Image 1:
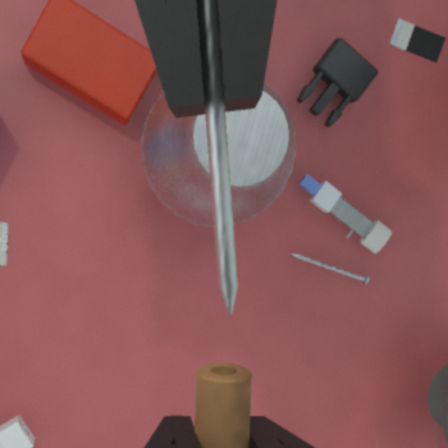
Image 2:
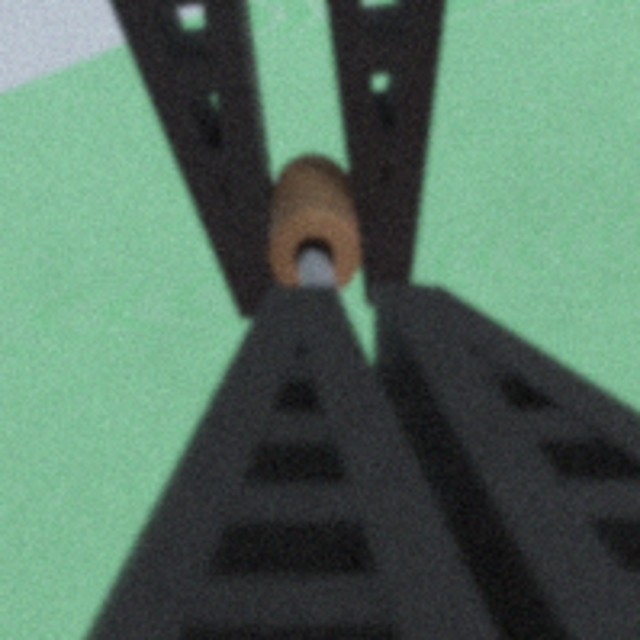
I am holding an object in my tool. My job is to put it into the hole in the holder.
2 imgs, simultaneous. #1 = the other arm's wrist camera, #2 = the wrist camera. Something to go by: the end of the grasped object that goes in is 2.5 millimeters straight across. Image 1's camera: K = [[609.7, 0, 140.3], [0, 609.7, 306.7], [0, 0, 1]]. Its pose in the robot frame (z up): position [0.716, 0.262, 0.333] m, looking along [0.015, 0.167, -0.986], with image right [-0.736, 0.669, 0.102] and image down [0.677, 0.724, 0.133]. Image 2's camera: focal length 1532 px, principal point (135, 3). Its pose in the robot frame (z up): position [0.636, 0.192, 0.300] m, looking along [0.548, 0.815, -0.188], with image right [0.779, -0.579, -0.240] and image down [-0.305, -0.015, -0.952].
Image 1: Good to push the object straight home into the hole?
No. Swing the object's rear end 6 degrees to the right, pivoting on its leading end. Shift the object 0.07 cm to the left and 0.29 cm away from the viewer. Then push it straight in.
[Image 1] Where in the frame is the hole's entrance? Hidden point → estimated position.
(223, 370)
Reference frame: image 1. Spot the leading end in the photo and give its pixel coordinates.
(230, 314)
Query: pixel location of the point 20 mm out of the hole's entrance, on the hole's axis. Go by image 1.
(228, 229)
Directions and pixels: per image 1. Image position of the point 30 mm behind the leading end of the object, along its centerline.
(212, 79)
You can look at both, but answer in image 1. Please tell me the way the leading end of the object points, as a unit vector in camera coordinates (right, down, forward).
[0.10, 0.98, 0.19]
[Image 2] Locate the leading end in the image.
(308, 253)
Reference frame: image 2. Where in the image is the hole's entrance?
(314, 256)
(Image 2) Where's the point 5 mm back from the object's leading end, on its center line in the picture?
(315, 272)
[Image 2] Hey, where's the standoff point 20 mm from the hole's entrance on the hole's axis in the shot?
(317, 333)
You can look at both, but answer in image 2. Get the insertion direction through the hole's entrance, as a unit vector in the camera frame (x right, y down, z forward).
[0.11, -0.12, 0.99]
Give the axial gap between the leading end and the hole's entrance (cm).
0.89 cm
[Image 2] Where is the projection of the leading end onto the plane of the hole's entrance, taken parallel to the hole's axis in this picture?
(307, 223)
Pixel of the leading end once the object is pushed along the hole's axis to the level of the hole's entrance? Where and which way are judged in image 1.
(228, 377)
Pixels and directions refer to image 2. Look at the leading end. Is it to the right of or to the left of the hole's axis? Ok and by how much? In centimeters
left, 0.05 cm
